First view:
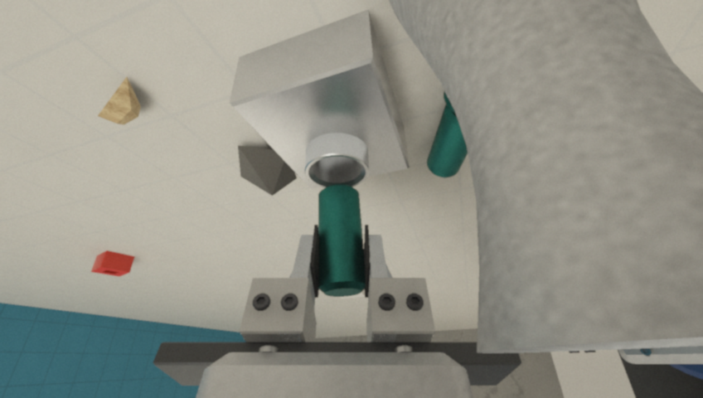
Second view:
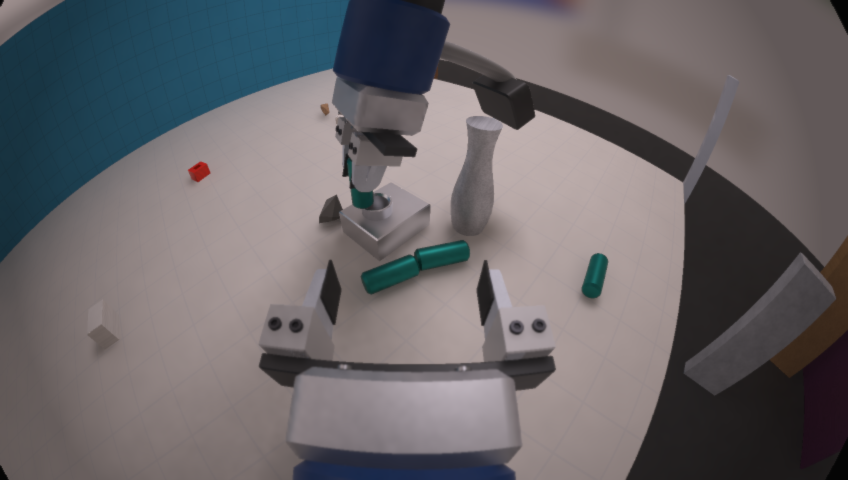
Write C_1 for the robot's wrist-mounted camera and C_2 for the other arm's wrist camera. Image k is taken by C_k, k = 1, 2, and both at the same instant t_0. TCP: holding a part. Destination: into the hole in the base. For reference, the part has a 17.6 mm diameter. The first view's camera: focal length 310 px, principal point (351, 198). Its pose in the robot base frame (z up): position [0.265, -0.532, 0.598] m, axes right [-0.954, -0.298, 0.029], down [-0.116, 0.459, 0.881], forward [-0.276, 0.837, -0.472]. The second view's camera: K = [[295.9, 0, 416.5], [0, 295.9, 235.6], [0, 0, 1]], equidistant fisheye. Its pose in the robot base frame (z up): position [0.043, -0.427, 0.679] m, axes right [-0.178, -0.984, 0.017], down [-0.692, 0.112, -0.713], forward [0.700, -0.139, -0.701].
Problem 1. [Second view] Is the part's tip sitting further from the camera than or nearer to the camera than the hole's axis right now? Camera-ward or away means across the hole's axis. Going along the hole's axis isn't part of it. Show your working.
The second view: tip at (363, 203), hole at (376, 201)
The first view: tip at (338, 191), hole at (337, 173)
Let g be the gap along the axis, d the offset away from the second view's camera, and s the offset to the right in the second view
s ≈ -10.9 mm
In the second view it looks -0.7 mm out along the axis: 0.79 g + 0.61 d + 0.02 s = -0.7
In the first view it looks 0.5 mm across the axis (right is positive): -0.97 d + 0.26 s = 0.5
Solving: g = 2.0 mm, d = -3.4 mm
Answer: nearer

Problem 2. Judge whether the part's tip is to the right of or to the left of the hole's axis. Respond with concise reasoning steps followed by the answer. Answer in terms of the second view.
Tip at (363, 203), hole at (376, 201)
Gap along the axis ≈ 1.9 mm
Pushed straight in, it lands at (363, 205)
Its miss has a component of 13.4 px to the left
Scale that way ≈ 1.22 px/mm
Offset = 13.4 / 1.22 = 11.0 mm
Answer: left

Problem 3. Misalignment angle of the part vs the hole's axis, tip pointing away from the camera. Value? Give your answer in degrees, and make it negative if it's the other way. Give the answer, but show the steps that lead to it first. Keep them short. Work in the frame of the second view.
Tip at (363, 203)
10 mm back along its center line: (362, 193)
If it were straight, that would be at (361, 193)
The difference has a component of 0.2 px nearer to the camera
At about 0.74 px/mm, that's 0.2 / 0.74 = 0.3 mm
Its back end leans asin(0.3 / 10) = 2° that way, so its tip points further from the camera
Answer: 2

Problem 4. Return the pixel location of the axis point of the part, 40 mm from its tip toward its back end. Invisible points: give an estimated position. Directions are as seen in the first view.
(342, 285)

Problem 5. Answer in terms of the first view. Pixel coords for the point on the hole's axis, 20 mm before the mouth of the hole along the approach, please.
(337, 219)

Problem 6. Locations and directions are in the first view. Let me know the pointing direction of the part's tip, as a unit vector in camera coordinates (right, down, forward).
[-0.06, -0.88, 0.48]

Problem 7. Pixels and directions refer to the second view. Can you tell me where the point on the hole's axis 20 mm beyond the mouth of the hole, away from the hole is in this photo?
(374, 181)

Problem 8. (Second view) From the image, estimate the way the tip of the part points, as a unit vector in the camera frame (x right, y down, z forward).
[-0.04, 0.70, 0.72]

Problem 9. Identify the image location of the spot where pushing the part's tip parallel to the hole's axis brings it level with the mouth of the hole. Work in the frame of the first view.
(338, 188)
